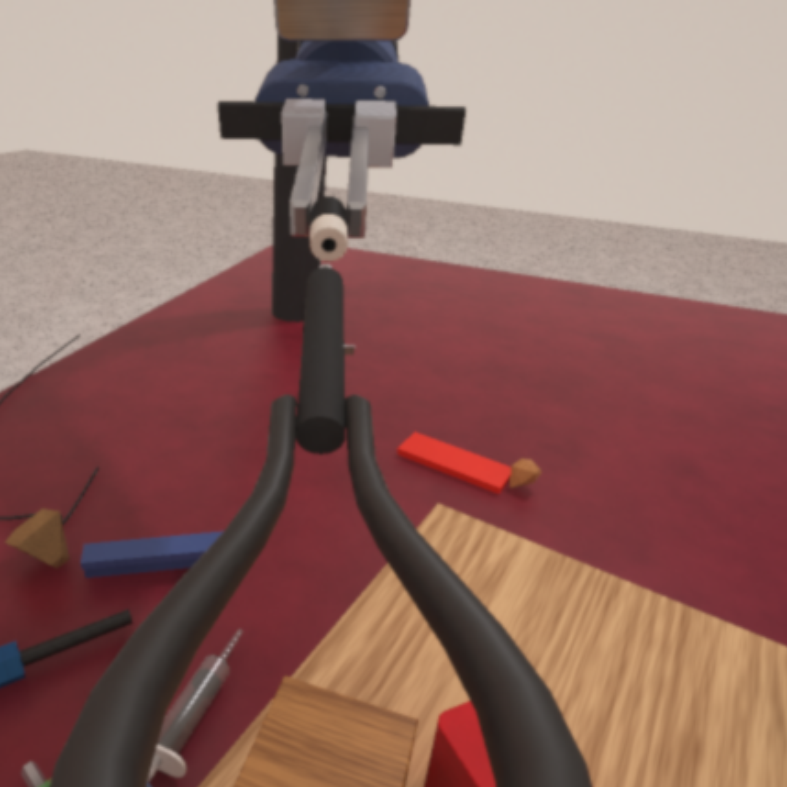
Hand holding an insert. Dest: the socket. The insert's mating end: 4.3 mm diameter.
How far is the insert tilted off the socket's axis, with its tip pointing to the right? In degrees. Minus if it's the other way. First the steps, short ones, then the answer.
Tip at (325, 270)
50 mm back along its center line: (322, 370)
If it were straight, that would be at (326, 376)
The difference has a component of 4.1 px to the left
At about 4.31 px/mm, that's 4.1 / 4.31 = 1.0 mm
Its back end leans asin(1.0 / 50) = 1° that way, so its tip points to the right
Answer: +1
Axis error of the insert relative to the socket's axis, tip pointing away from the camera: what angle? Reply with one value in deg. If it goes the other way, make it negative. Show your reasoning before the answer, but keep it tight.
Tip at (325, 270)
50 mm back along its center line: (322, 370)
If it were straight, that would be at (326, 376)
The difference has a component of 6.3 px nearer to the camera
At about 3.39 px/mm, that's 6.3 / 3.39 = 1.9 mm
Its back end leans asin(1.9 / 50) = 2° that way, so its tip points further from the camera
Answer: +2
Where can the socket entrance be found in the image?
(328, 245)
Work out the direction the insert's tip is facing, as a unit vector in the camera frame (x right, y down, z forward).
[0.02, -0.62, 0.78]
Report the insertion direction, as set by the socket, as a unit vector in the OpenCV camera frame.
[0.00, -0.65, 0.76]
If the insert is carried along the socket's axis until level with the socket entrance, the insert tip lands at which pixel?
(325, 245)
